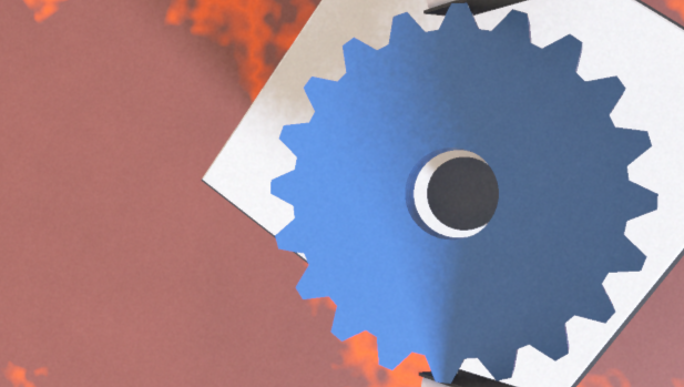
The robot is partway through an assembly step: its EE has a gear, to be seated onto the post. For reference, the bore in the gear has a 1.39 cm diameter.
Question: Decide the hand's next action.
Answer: It's lined up and straight, so push it straight on.
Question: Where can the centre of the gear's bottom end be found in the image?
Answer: (457, 193)
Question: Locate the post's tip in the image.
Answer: (463, 193)
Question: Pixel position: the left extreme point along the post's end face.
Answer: (426, 193)
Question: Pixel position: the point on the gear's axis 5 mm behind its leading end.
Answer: (454, 193)
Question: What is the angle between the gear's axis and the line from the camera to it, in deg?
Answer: 7°
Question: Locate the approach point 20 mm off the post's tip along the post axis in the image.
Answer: (448, 193)
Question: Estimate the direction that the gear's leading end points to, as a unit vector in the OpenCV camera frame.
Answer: [0.33, -0.01, 0.94]
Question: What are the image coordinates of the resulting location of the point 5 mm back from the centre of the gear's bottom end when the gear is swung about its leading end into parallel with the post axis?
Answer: (454, 193)
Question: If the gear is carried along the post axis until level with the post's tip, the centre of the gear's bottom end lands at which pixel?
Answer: (464, 193)
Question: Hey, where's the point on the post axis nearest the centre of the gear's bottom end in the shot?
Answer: (457, 193)
